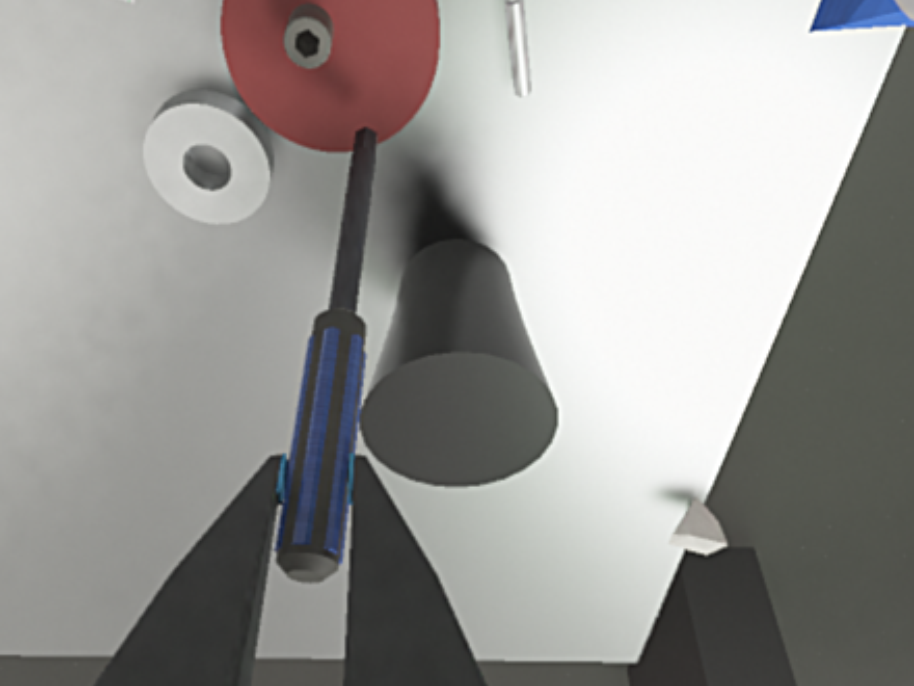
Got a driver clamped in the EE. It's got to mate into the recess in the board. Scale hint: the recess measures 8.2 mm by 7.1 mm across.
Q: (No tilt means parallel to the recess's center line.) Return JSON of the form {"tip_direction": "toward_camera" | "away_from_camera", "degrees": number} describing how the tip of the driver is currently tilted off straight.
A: {"tip_direction": "toward_camera", "degrees": 11}
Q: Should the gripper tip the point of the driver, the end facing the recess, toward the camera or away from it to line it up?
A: Away from it
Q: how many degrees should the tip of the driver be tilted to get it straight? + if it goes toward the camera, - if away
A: -11°
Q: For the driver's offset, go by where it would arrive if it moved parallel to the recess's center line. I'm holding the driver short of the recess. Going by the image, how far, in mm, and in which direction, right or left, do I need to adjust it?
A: 22.8 mm, left
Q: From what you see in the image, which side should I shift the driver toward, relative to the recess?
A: The left
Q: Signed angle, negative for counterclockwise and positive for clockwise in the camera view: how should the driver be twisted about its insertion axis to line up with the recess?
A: 13°
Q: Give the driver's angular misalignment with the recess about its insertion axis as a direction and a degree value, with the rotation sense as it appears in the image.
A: anticlockwise 13 deg
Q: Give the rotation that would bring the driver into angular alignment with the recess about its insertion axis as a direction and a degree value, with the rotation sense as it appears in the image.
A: clockwise 13 deg
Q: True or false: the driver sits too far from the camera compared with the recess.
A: True
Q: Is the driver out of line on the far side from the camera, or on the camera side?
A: On the far side from the camera, 21.0 mm.
